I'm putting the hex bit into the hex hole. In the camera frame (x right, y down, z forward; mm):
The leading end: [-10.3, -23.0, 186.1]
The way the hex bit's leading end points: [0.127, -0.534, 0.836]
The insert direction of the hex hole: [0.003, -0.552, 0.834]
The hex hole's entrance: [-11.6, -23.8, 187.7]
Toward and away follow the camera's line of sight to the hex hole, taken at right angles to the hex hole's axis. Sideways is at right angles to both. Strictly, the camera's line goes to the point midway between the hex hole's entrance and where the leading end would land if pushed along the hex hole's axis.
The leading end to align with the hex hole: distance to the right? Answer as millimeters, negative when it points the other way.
-1

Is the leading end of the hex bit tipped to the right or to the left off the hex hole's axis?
right

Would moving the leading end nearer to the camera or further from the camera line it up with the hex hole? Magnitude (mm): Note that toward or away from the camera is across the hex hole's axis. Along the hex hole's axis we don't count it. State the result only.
0 mm
